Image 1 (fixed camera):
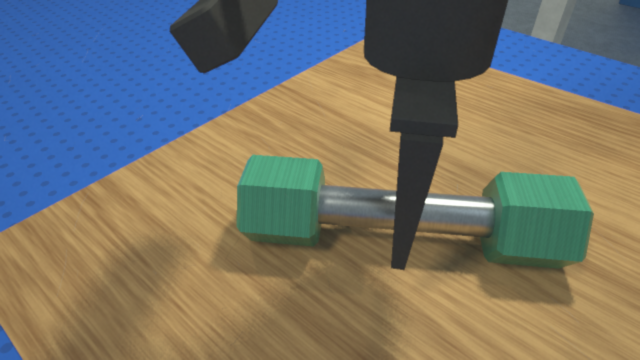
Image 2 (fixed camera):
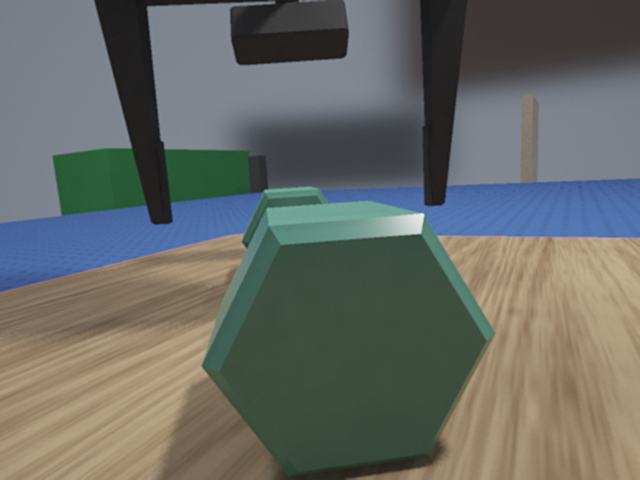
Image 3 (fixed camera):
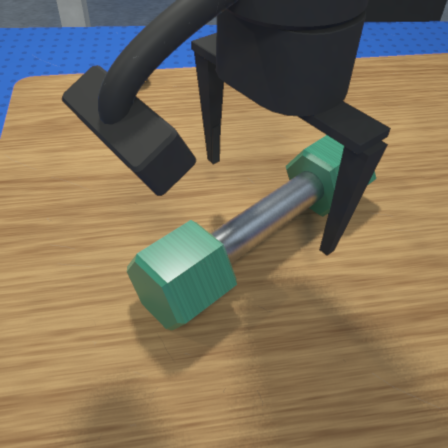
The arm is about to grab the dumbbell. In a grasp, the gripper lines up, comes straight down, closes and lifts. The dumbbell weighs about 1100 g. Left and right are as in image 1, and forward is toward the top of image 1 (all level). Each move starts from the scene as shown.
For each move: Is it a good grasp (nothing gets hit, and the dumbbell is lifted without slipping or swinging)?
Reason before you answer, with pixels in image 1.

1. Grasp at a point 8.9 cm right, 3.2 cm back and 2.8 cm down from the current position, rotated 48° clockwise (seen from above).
Open fingertips: (502, 306) and (619, 230)
Their height above the table: 1.2 cm
Way in: clear.
The fingers overlap it by 3.2 cm from their tips.
They meet a corner or a slope.
That's too steep for friction to hold.
Answer: No

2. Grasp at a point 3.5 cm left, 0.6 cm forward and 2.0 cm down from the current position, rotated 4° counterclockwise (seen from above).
Open fingertips: (334, 276) and (347, 158)
Their height above the table: 2.0 cm
Way in: clear.
The fingers overlap it by 1.6 cm from their tips.
Width at the pads: 2.3 cm
Once gripped, the pads press on it head-on.
Weight: about 1100 g
Center of mass: (403, 210), 3.7 cm horizontally from the middle of where it's gripped
That's more twist than the pads can resist.
Answer: No

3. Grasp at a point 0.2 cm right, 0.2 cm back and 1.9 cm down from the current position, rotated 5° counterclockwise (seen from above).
Open fingertips: (407, 288) and (399, 164)
Their height above the table: 2.1 cm
Way in: clear.
The fingers overlap it by 1.5 cm from their tips.
Width at the pads: 2.3 cm
Once gripped, the pads press on it head-on.
Weight: about 1100 g
Center of mass: (403, 210), 0.0 cm horizontally from the middle of where it's gripped
The pads can hold that.
Answer: Yes

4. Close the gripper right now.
Open fingertips: (398, 260) and (407, 139)
Their height above the table: 4.0 cm
Way in: clear.
Between the pads: nothing. They close 0.4 cm short of it.
Answer: No

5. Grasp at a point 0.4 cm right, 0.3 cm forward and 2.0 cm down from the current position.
Open fingertips: (400, 280) and (408, 161)
Their height above the table: 2.0 cm
Way in: clear.
The fingers overlap it by 1.6 cm from their tips.
Width at the pads: 2.4 cm
Once gripped, the pads press on it head-on.
Weight: about 1100 g
Center of mass: (403, 210), 0.1 cm horizontally from the middle of where it's gripped
The pads can hold that.
Answer: Yes

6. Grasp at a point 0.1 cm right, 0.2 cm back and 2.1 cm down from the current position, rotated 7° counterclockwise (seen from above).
Open fingertips: (408, 289) and (395, 165)
Their height above the table: 2.0 cm
Way in: clear.
The fingers overlap it by 1.6 cm from their tips.
Width at the pads: 2.4 cm
Once gripped, the pads press on it head-on.
Weight: about 1100 g
Center of mass: (403, 210), 0.1 cm horizontally from the middle of where it's gripped
The pads can hold that.
Answer: Yes
